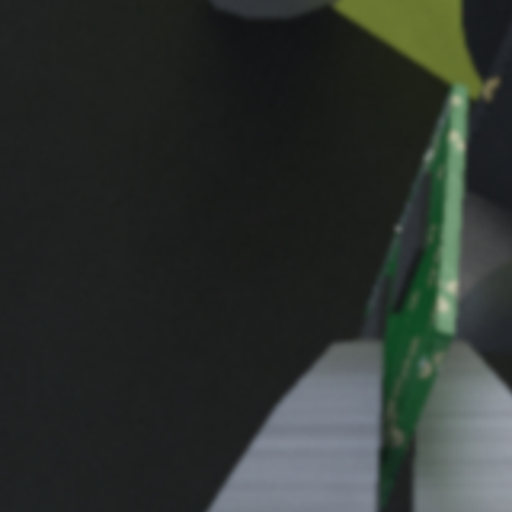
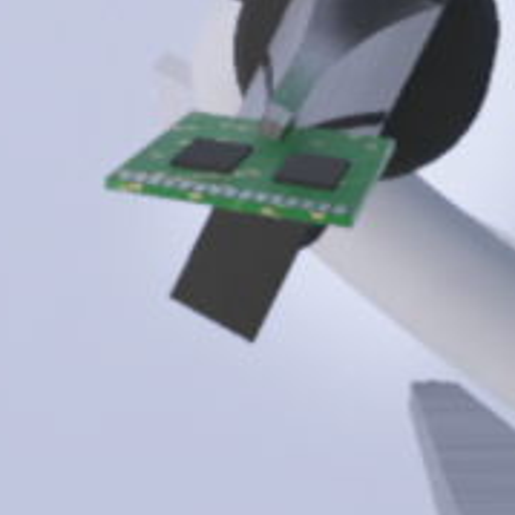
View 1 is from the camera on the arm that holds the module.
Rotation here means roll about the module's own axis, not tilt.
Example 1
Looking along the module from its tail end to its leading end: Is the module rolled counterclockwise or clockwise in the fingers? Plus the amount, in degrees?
20° clockwise
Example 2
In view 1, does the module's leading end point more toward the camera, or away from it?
away
